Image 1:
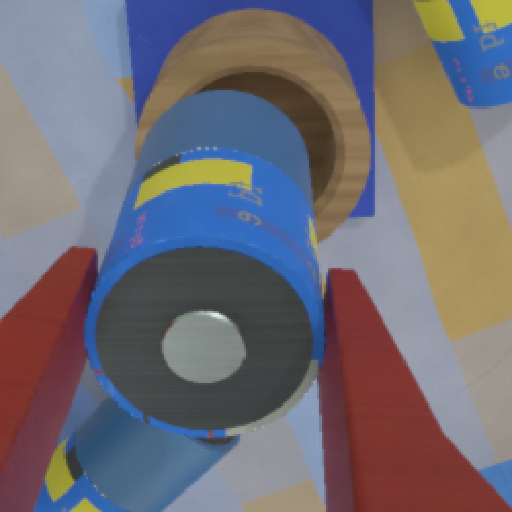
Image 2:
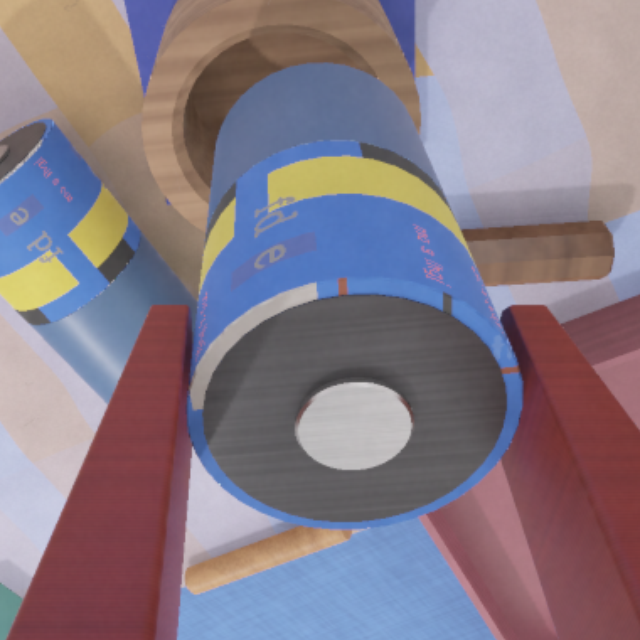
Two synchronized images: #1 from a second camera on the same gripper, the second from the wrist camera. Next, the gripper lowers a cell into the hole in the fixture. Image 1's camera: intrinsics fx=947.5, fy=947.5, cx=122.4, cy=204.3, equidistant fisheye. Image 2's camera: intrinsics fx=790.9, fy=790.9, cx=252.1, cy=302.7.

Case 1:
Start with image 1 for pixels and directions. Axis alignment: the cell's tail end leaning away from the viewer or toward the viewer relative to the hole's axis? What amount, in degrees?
away, 2 degrees
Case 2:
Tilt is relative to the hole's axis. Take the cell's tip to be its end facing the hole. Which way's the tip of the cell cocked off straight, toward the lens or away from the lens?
Toward
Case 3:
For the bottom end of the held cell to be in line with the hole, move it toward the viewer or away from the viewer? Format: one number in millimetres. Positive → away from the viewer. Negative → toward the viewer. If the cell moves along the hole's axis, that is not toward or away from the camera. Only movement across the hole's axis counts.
0.0
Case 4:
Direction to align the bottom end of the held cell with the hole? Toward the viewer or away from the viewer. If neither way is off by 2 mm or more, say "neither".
neither
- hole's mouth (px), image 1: (252, 155)
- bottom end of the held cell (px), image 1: (224, 171)
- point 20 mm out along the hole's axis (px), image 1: (251, 191)
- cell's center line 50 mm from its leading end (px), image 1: (208, 303)
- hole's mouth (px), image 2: (280, 135)
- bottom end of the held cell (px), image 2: (316, 163)
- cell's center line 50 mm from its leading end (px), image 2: (343, 352)
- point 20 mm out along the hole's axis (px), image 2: (284, 190)
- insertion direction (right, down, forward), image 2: [0.00, -0.59, 0.81]
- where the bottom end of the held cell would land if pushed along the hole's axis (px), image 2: (312, 135)
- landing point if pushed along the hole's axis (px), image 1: (226, 152)
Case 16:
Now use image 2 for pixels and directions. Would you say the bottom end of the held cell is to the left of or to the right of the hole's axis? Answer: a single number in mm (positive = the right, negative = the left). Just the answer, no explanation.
5.4
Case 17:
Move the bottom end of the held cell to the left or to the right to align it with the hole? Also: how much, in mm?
left, 5.4 mm
